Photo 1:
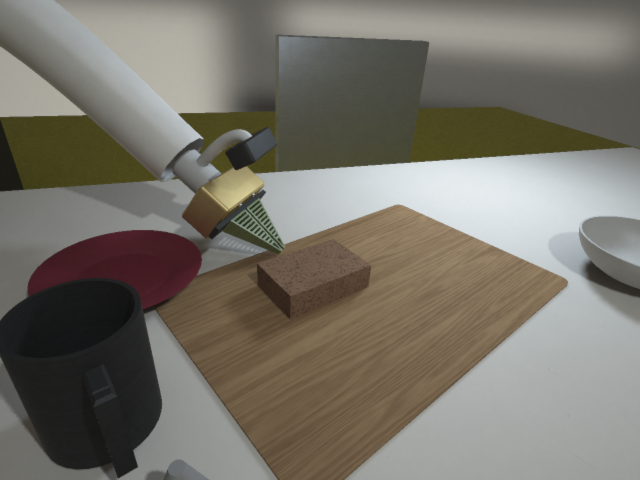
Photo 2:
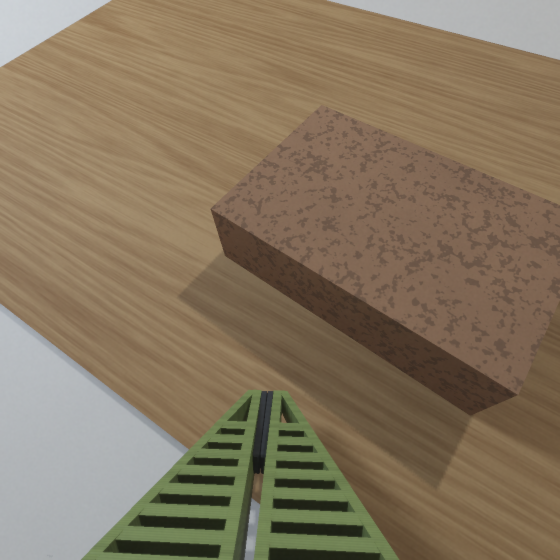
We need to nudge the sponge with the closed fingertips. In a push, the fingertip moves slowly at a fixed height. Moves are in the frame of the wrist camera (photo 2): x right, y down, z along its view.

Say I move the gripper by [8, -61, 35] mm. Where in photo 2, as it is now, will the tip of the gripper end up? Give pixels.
[289, 223]

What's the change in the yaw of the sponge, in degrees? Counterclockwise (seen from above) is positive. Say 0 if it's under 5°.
-24
